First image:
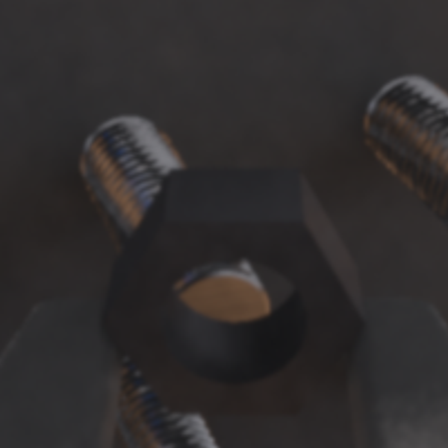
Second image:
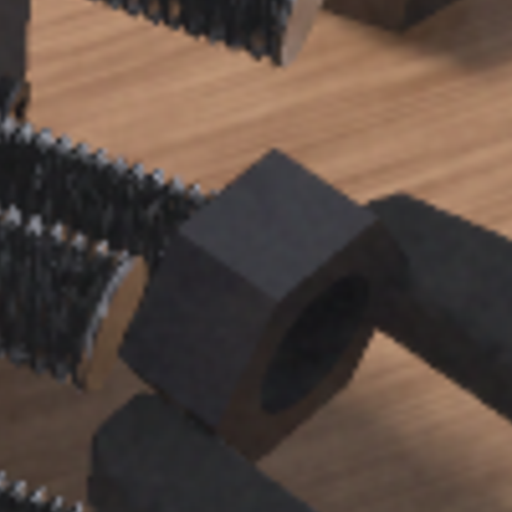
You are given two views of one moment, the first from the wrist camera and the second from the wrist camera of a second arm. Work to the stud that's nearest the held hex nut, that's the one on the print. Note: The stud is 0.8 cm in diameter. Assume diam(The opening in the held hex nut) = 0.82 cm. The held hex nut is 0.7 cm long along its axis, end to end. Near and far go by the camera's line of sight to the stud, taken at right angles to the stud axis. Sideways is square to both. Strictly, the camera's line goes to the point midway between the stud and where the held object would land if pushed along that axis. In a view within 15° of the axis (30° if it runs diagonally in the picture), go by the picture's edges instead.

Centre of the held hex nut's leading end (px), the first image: (234, 263)
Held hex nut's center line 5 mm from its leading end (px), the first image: (234, 307)
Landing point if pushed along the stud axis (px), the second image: (123, 238)
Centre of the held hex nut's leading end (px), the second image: (211, 271)
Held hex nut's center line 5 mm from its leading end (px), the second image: (287, 324)
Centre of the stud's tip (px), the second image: (116, 326)
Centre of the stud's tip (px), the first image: (216, 322)
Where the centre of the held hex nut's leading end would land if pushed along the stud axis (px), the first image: (210, 226)
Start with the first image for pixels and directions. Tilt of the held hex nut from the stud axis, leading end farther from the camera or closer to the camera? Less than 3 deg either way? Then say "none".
Farther
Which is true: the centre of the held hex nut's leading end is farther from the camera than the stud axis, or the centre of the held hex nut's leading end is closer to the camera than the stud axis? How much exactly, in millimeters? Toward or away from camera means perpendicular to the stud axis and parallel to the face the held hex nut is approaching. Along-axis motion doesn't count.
6.8 mm closer
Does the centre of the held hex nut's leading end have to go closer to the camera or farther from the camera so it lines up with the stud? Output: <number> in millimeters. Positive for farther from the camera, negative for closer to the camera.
6.8
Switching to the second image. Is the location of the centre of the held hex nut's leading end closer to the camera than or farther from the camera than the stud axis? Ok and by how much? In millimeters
6.0 mm closer
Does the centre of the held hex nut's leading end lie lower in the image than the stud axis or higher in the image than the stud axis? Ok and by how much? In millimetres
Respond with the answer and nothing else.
4.3 mm higher
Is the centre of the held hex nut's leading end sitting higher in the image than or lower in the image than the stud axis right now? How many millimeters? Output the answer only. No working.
4.3 mm higher
